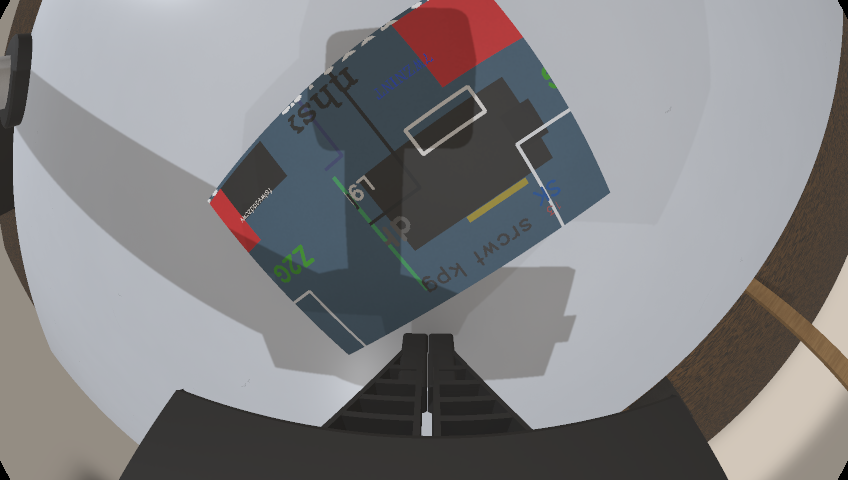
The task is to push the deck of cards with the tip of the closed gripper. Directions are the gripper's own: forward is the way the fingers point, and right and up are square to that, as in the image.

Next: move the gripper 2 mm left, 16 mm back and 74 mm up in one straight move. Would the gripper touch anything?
Yes.

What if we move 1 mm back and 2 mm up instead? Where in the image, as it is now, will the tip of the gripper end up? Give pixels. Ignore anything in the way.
(428, 347)

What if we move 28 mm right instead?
(499, 346)

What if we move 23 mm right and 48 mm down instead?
(473, 415)
